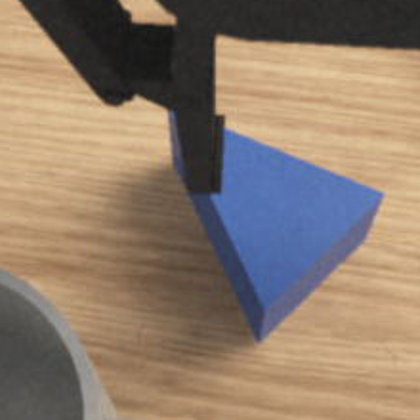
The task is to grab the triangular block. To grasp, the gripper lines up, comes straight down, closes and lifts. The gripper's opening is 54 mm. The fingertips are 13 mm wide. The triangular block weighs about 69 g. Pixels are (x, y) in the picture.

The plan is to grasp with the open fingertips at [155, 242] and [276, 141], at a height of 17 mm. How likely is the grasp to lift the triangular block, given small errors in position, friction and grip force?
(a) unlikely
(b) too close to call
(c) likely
c
